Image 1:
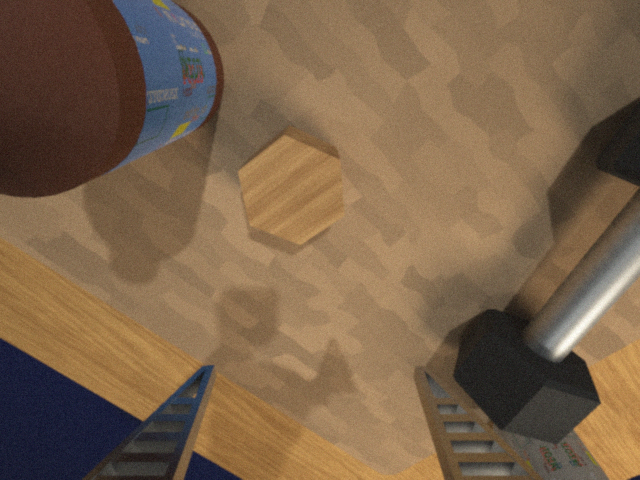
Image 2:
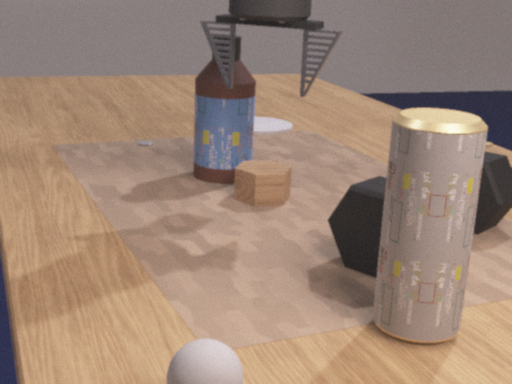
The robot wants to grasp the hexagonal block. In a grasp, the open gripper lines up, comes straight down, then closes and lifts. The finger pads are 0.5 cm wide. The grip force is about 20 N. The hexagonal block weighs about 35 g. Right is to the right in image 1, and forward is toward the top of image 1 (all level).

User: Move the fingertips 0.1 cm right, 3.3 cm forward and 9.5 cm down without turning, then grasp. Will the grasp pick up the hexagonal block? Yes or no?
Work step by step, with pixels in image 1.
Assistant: Open fingertips: (256, 182) and (376, 183)
Their height above the table: 1.1 cm
Way in: a finger hits the hexagonal block at (245, 189).
Answer: No

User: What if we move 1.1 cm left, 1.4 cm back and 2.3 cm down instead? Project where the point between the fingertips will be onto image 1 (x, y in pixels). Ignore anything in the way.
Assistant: (289, 351)
